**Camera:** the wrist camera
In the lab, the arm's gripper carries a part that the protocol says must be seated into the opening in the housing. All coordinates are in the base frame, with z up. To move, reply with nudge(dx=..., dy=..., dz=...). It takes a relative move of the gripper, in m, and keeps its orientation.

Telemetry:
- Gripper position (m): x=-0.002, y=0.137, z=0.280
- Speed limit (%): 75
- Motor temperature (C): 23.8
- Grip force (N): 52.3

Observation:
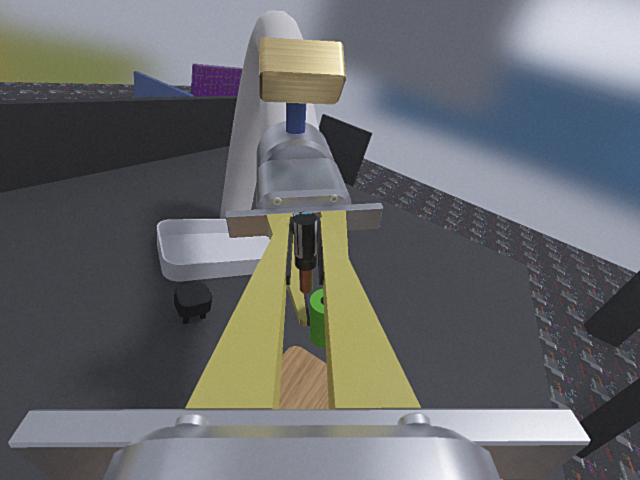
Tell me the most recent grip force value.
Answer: 52.3 N
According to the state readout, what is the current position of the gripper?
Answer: x=-0.002, y=0.137, z=0.280
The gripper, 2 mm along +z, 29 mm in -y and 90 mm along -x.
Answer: nudge(dx=-0.090, dy=-0.029, dz=0.002)
